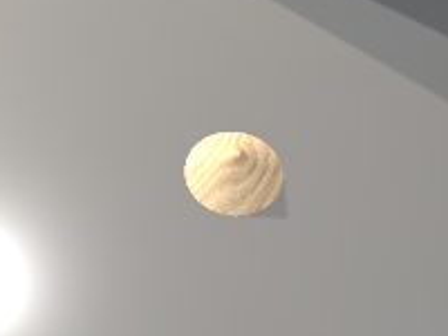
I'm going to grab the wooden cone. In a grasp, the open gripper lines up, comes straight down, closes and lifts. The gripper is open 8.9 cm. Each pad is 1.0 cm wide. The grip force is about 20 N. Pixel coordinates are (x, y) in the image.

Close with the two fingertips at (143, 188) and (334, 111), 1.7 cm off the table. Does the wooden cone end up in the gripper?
No
